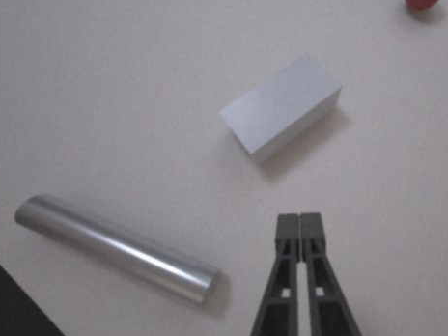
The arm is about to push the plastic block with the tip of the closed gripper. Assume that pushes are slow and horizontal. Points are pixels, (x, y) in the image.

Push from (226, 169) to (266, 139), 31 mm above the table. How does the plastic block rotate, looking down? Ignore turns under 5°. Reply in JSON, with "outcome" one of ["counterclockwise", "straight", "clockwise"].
{"outcome": "counterclockwise"}
